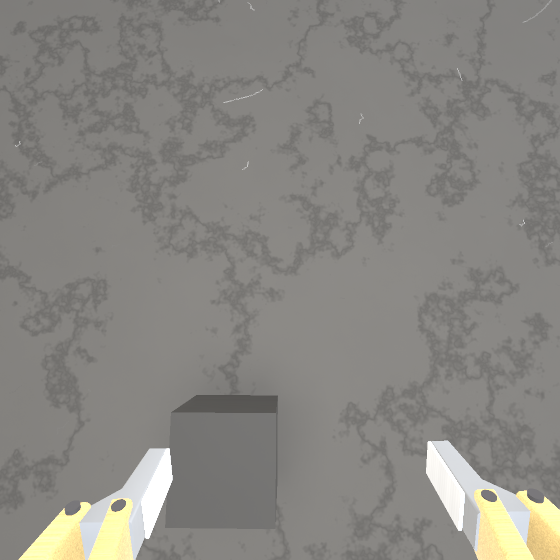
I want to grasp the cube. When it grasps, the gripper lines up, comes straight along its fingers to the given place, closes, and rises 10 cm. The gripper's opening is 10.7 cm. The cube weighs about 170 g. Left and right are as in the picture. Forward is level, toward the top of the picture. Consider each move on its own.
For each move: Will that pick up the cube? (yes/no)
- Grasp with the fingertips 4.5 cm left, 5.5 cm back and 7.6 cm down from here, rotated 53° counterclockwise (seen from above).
no
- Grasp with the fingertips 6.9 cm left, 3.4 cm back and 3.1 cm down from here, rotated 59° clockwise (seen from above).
no
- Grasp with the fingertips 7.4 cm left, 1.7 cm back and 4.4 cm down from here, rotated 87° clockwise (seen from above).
no
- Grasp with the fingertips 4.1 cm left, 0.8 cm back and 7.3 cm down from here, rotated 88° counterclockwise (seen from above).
yes
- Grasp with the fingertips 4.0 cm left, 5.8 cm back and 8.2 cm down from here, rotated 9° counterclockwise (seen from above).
no
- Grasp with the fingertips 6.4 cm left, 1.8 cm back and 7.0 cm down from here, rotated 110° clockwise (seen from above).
no
